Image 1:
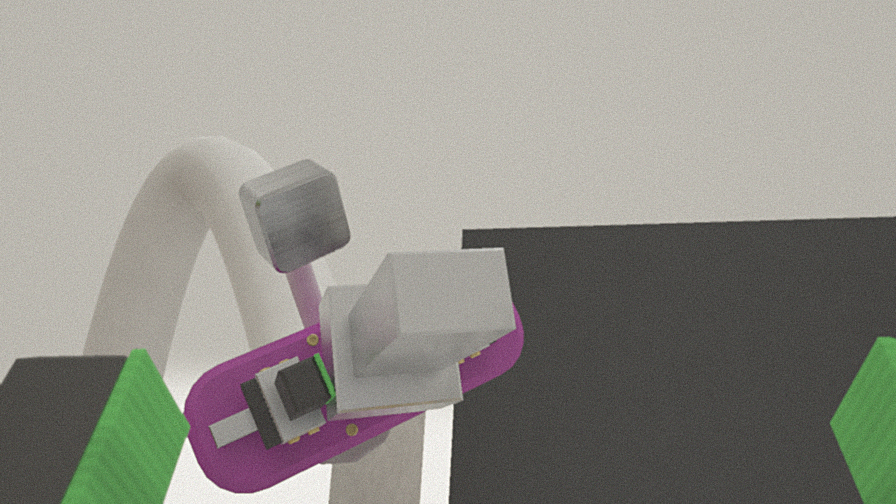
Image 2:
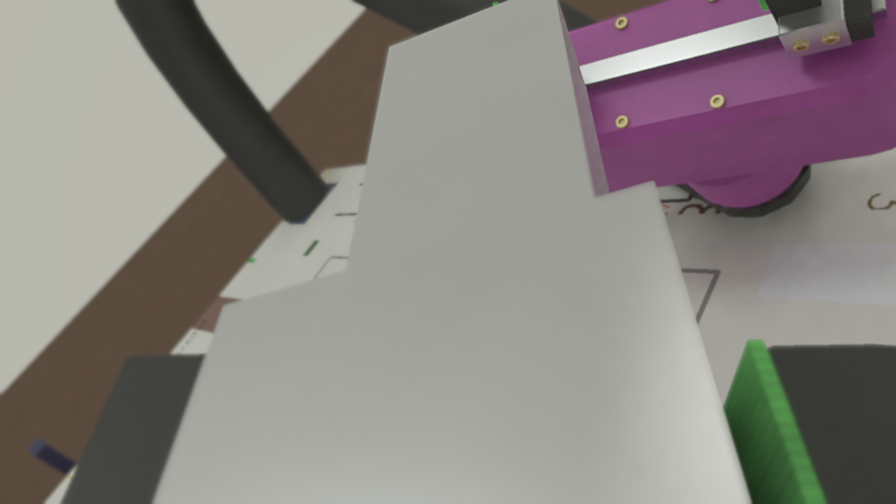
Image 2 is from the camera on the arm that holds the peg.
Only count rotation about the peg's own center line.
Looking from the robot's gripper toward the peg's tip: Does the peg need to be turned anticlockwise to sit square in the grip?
no

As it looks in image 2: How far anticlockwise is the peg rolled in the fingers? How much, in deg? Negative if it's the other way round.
19
